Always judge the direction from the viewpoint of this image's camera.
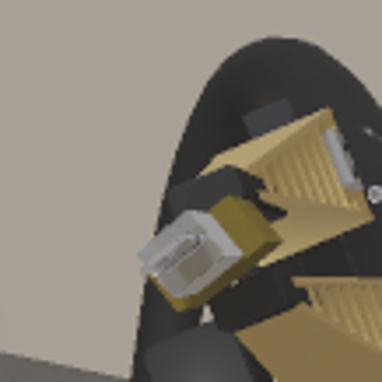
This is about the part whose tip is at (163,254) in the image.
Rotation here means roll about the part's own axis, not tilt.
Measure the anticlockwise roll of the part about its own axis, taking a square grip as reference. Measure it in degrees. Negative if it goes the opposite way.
16.9
